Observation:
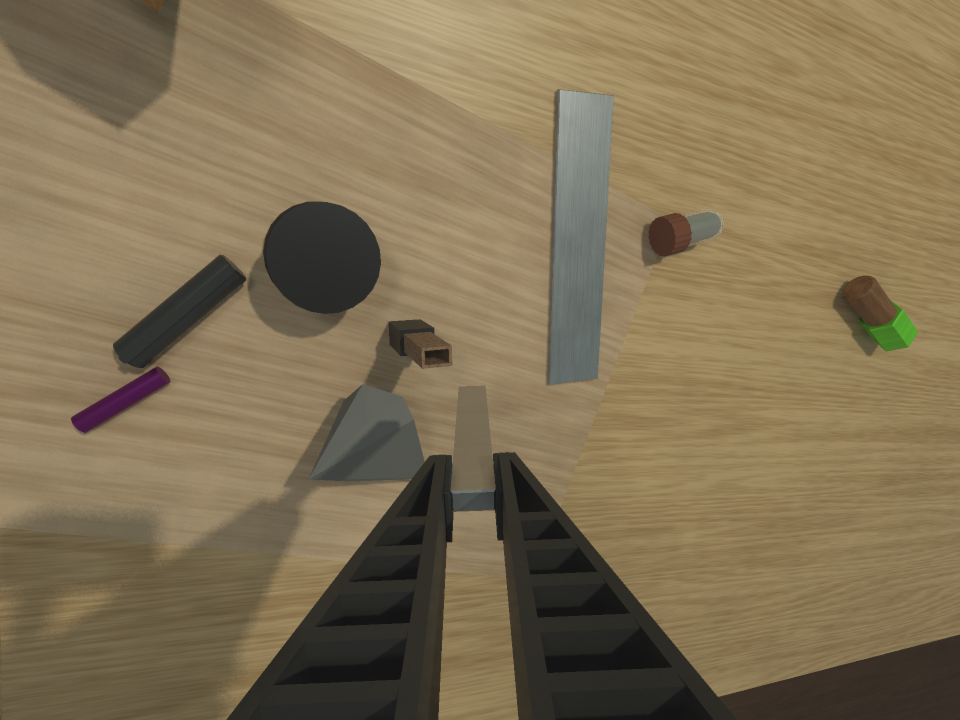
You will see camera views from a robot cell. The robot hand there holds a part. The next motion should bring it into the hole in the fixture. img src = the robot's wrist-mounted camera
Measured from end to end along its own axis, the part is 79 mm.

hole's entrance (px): (437, 357)
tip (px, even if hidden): (472, 392)
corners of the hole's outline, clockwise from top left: (424, 351), (448, 349), (449, 363), (425, 365)
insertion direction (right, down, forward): [-0.36, -0.23, 0.90]
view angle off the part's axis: 17.7 degrees
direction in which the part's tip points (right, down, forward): [-0.03, -0.25, 0.97]
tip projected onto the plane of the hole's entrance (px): (437, 363)
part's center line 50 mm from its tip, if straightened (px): (533, 442)
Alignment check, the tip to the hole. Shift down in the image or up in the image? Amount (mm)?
up, 3.0 mm
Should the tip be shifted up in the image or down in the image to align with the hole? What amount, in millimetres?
up, 3.0 mm
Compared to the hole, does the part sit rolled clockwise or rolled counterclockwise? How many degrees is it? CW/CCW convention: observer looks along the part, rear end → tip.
counterclockwise, 1.1 degrees
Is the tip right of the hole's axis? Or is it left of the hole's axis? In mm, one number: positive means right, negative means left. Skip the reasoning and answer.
0.1
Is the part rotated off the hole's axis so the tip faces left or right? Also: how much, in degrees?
right, 19.9 degrees
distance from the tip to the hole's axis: 3.0 mm
